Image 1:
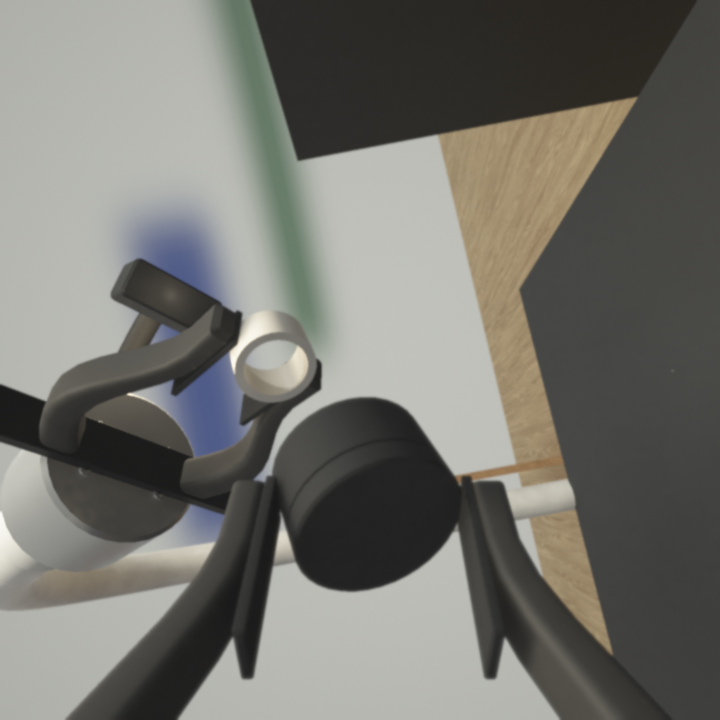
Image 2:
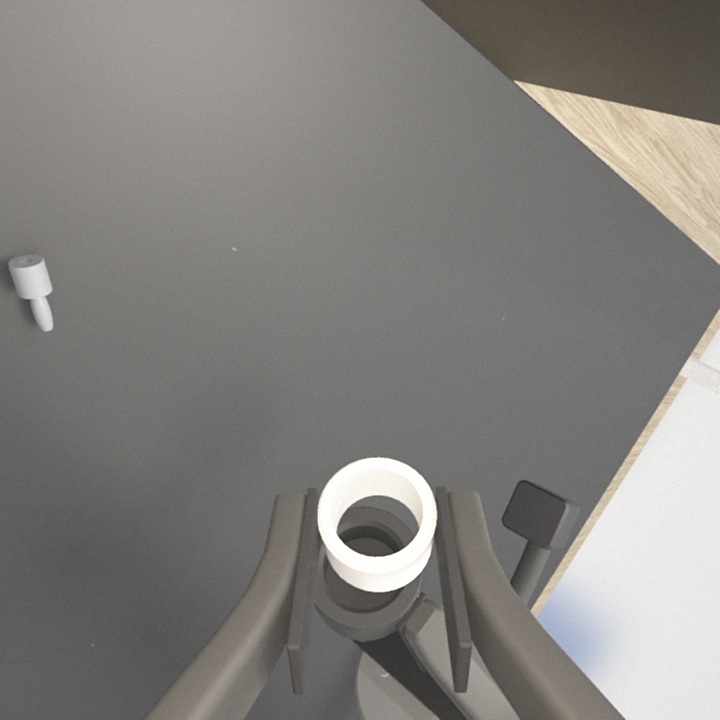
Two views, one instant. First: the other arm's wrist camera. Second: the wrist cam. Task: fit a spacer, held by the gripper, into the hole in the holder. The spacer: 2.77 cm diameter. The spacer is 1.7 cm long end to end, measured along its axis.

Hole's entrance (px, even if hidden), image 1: (349, 462)
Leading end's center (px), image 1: (276, 368)
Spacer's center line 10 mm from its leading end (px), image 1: (271, 353)
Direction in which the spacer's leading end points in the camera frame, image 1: [0.30, 0.51, -0.81]
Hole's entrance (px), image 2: (363, 564)
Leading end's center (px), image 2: (378, 535)
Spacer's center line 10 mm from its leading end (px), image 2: (377, 521)
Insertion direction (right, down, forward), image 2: [0.02, 0.56, 0.83]
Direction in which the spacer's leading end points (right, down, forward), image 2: [0.03, 0.58, 0.81]
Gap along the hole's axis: 5.46 cm
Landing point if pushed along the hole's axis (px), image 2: (378, 584)
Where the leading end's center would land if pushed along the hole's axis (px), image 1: (319, 473)

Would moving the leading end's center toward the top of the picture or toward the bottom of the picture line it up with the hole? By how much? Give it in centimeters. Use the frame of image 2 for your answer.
0.66 cm up

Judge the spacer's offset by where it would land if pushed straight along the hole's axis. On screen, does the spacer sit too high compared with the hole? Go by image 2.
No

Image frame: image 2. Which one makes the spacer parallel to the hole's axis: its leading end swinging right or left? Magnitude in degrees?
1° left

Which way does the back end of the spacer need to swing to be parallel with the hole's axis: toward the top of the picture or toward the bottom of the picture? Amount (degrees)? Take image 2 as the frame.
2° down

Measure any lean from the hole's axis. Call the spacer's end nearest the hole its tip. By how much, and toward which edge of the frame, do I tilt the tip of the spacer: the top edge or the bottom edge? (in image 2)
2° toward the top edge
